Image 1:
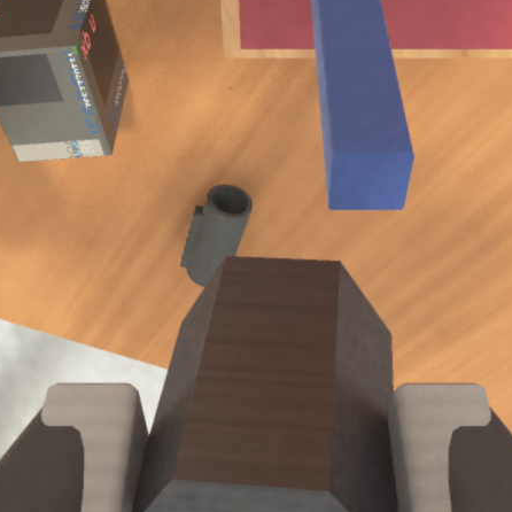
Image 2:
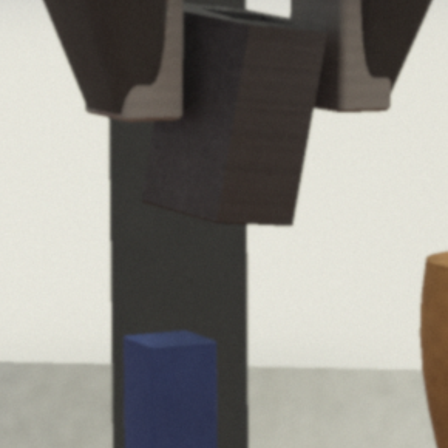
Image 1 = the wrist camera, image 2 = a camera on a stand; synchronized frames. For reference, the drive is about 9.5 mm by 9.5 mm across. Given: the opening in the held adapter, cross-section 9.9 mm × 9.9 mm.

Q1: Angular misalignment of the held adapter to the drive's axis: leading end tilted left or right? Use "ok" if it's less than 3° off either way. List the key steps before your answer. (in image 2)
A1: Leading end at [217, 206]
20 mm back along its center line: [241, 62]
If it were straight, that would be at [216, 59]
The difference has a component of 25.1 px right
At about 7.49 px/mm, that's 25.1 / 7.49 = 3.4 mm
Its tail end leans asin(3.4 / 20) = 10° that way, so its leading end points left
Answer: left

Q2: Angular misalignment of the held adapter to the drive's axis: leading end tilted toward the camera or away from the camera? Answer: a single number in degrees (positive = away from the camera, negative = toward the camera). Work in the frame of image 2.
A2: +5

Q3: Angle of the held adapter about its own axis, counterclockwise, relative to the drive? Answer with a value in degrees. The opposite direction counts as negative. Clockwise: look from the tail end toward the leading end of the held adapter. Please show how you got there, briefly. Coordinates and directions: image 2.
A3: Across its leading end, its midline runs from [146, 202] to [285, 209]
Matched to the drive, that would run from [144, 201] to [287, 210]
So it's rolled about 3° counterclockwise
Answer: +3

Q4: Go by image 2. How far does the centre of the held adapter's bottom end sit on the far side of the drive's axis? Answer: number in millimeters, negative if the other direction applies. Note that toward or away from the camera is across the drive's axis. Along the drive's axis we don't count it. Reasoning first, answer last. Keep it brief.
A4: Image 2: leading end at [217, 206], drive at [169, 339]
Image 1: leading end at [285, 325], drive at [369, 182]
Let g be the gap along the axis, d the offset away from image 2's camera, and s the offset to the right in image 2
s ≈ 6.5 mm
In image 2 it looks 18.0 mm out along the axis: 0.98 g + 0.19 d = 18.0
In image 1 it looks -11.5 mm across the axis (right is positive): -0.62 d - 0.79 s = -11.5
Solving: g = 16.4 mm, d = 10.3 mm
Answer: +10.3
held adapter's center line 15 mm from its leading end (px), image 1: [270, 440]
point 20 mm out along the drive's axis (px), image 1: [389, 318]
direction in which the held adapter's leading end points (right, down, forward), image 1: [0.11, -0.62, 0.78]
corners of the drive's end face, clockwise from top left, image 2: [121, 336], [186, 330], [218, 342], [152, 348]
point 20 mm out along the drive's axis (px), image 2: [168, 188]
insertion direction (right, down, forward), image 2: [0.02, 1.00, 0.10]
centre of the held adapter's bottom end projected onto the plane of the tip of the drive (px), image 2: [217, 325]
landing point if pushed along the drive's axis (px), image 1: [282, 219]

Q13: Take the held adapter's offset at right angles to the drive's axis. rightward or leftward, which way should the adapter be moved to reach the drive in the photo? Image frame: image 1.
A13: rightward

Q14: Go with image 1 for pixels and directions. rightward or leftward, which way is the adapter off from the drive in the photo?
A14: leftward
